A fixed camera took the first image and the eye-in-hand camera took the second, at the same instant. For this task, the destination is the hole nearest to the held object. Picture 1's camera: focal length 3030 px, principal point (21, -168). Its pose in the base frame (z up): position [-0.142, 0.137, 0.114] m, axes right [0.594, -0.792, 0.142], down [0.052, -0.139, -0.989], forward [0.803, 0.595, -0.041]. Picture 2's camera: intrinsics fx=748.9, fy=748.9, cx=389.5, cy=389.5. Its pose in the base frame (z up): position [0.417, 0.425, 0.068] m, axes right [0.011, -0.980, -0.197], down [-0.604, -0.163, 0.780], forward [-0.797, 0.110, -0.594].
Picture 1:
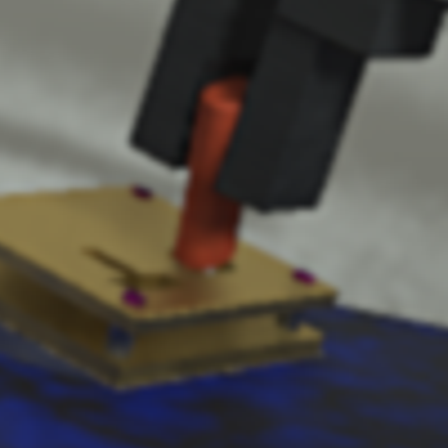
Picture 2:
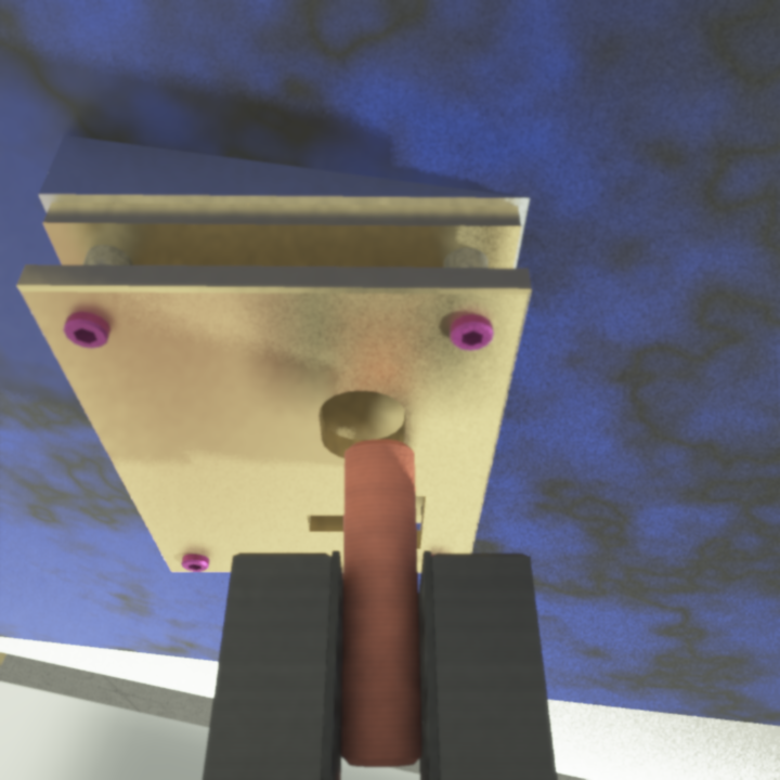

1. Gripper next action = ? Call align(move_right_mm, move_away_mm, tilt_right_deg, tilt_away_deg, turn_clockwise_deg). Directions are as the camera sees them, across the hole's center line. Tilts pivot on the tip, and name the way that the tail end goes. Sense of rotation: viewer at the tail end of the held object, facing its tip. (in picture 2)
align(-2.2, -3.1, -1, -15, 0)

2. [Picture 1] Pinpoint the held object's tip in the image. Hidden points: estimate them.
(203, 257)

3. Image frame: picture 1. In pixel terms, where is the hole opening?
(201, 260)

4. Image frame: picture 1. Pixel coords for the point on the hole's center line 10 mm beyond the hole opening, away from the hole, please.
(217, 211)

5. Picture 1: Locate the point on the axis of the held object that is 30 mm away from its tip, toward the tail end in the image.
(230, 115)

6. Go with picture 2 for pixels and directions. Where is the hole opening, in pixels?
(362, 428)

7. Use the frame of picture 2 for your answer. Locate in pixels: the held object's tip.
(379, 453)

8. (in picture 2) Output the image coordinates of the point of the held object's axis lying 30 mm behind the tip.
(381, 711)

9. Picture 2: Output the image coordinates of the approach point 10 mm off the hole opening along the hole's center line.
(360, 499)

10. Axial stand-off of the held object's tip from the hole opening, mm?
1.8 mm

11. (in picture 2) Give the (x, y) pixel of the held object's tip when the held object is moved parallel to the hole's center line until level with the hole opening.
(379, 442)

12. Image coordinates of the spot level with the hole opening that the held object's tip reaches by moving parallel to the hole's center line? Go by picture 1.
(200, 266)

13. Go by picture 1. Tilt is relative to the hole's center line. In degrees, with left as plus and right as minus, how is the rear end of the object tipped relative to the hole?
+7°
